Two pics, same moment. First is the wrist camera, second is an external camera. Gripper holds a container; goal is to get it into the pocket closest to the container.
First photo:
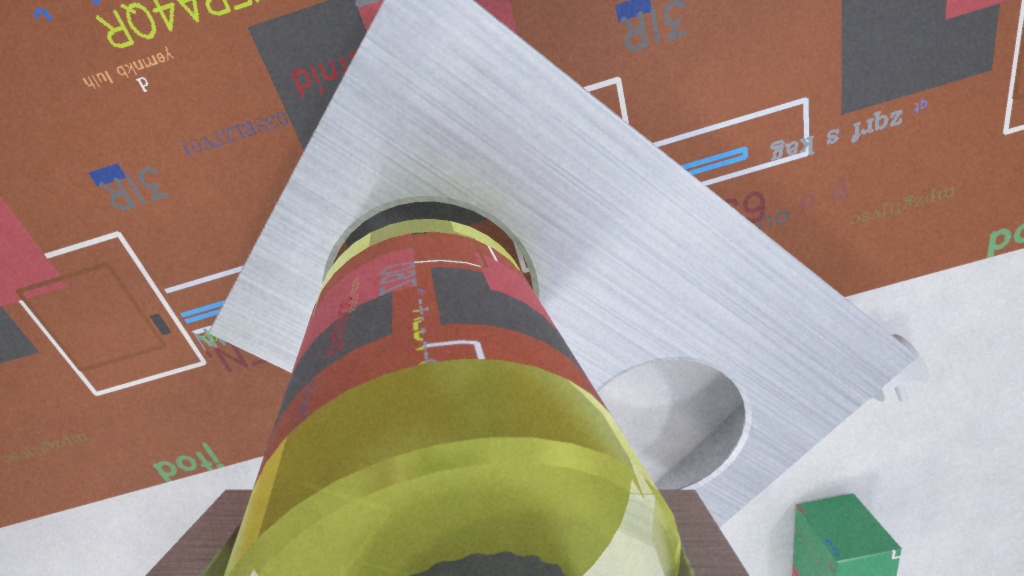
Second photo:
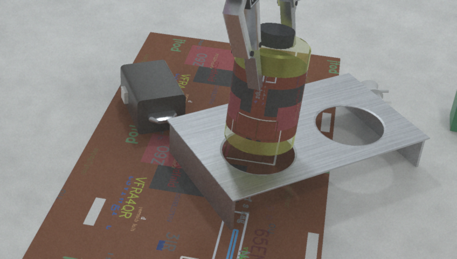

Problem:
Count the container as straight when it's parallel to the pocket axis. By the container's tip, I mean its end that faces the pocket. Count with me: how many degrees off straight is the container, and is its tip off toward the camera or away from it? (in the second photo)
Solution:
8 degrees, toward the camera.

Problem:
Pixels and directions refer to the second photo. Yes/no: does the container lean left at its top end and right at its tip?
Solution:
no

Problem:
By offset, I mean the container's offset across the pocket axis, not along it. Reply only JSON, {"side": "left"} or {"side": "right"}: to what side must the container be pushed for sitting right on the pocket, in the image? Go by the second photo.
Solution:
{"side": "right"}

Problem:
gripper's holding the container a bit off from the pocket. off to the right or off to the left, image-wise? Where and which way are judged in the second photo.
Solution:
to the left

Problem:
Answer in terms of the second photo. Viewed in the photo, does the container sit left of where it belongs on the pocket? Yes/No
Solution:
Yes
